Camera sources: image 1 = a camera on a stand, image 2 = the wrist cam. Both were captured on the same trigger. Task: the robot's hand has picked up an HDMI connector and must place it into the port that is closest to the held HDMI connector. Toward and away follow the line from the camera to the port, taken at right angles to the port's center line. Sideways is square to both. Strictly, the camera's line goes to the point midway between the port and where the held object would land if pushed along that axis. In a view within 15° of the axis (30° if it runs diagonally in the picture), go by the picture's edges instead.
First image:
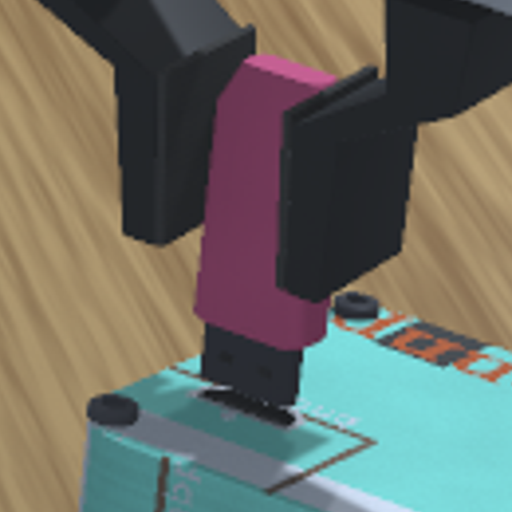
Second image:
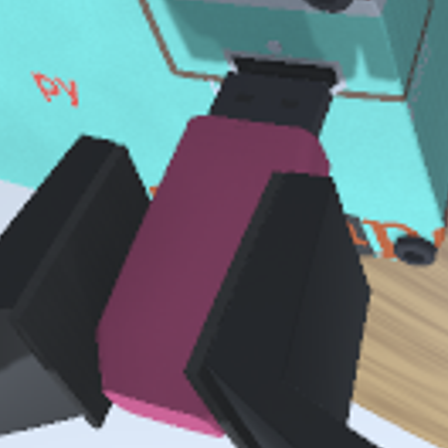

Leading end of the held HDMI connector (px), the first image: (251, 389)
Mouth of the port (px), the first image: (250, 406)
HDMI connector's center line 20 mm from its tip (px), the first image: (268, 251)
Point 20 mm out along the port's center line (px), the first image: (267, 267)
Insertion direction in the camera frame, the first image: [-0.18, 0.93, 0.33]
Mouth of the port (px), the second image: (286, 74)
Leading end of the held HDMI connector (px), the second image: (281, 87)
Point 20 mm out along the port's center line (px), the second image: (236, 199)
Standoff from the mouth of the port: 2 mm
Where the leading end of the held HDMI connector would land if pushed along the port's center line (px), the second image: (287, 74)
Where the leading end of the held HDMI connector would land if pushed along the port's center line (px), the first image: (249, 405)
